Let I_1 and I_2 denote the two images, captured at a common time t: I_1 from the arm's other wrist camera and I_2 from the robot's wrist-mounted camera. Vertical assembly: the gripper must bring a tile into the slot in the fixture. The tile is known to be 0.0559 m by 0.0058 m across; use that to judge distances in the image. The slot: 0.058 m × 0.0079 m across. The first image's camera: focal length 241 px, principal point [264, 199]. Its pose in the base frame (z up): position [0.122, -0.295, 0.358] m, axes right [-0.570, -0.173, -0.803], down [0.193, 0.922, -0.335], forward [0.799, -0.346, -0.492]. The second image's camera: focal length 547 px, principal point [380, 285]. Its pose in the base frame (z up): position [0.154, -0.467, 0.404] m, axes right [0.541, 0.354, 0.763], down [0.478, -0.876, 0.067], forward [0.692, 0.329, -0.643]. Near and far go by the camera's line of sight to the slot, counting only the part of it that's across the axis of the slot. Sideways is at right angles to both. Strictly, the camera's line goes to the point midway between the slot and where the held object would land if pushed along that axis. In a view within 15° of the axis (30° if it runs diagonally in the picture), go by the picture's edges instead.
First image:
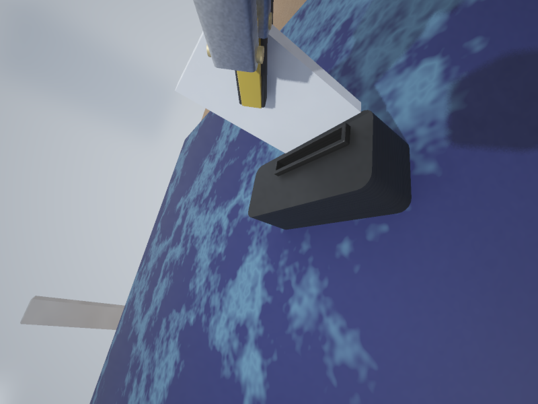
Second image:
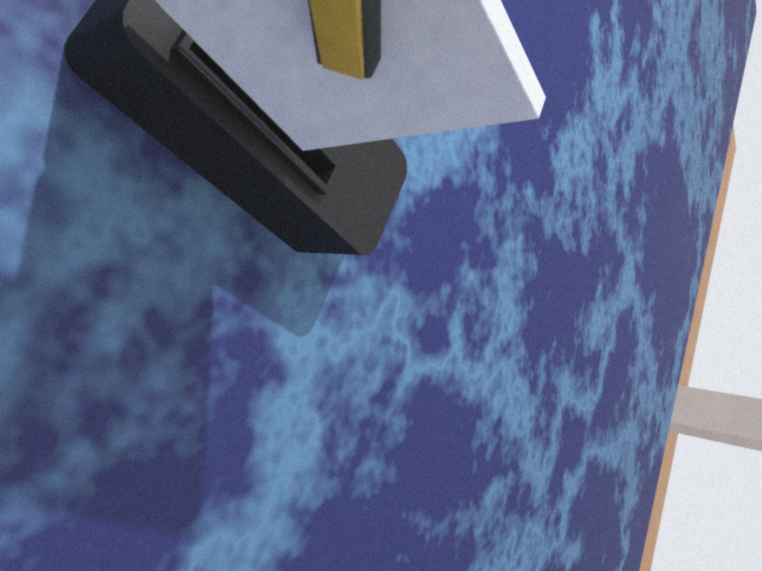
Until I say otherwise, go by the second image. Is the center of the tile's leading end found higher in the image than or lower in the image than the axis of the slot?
Higher

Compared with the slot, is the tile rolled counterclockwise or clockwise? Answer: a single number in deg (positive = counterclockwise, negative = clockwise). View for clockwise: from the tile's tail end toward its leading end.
0

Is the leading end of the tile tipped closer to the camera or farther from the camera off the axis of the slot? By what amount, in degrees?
0°

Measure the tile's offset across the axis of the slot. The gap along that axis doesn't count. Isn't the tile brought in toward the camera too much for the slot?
Yes

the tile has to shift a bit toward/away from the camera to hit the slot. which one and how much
away, 12.4 mm

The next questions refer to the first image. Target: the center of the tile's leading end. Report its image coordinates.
[317, 132]

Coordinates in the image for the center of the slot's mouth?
[304, 151]

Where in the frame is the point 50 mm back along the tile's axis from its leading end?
[243, 81]

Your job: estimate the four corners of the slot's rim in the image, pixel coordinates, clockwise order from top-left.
[277, 161], [341, 127], [340, 139], [275, 170]

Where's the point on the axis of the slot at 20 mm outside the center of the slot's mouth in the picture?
[279, 137]

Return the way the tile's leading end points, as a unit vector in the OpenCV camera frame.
[0.80, 0.34, 0.49]

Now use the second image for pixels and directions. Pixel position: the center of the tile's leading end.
[239, 73]

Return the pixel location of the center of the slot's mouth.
[272, 115]

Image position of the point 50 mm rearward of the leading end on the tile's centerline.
[384, 28]

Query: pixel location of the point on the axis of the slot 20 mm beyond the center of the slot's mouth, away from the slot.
[319, 105]

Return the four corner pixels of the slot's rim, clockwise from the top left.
[203, 26], [336, 166], [327, 185], [189, 48]

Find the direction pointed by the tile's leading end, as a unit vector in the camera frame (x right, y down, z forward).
[-0.76, -0.07, 0.64]

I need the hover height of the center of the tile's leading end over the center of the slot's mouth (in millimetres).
6.6 mm

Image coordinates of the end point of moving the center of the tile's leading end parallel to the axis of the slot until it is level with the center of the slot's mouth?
[224, 77]

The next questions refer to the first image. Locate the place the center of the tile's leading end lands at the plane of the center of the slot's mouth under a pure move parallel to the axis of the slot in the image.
[325, 137]

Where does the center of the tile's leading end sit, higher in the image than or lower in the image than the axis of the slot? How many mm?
Higher, 13.9 mm

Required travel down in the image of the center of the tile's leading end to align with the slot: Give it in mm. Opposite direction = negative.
13.9
